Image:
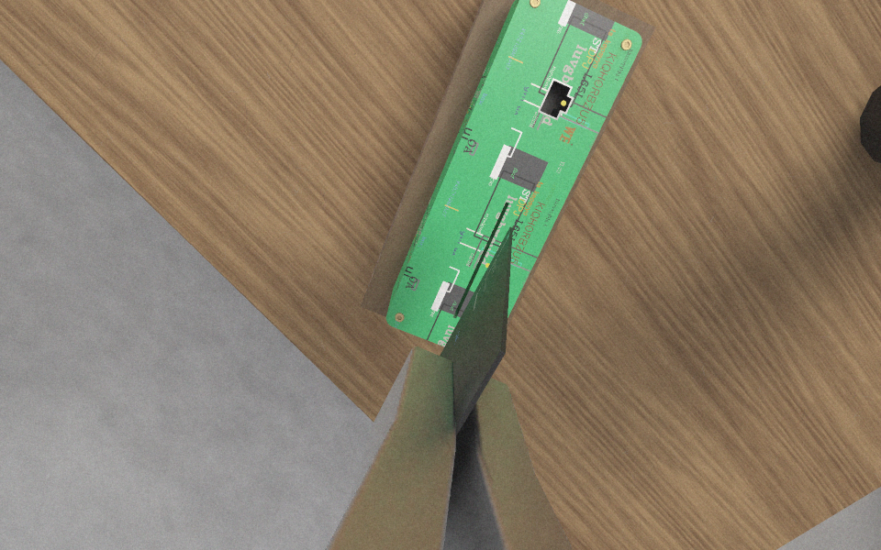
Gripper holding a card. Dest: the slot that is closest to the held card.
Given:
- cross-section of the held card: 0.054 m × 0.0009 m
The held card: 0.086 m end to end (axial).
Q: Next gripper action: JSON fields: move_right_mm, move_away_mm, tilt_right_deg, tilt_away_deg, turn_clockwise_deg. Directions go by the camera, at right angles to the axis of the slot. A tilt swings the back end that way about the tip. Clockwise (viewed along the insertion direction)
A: {"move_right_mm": 5.9, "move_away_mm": 7.8, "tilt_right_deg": 7, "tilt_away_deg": 1, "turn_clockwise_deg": -3}

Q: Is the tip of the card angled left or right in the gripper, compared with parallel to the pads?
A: Right

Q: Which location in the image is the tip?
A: [469, 303]

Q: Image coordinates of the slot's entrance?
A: [480, 262]

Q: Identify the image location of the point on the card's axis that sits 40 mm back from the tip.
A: [456, 360]

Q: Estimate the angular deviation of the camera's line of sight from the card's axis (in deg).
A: 21°

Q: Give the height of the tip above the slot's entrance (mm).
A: 67.8 mm
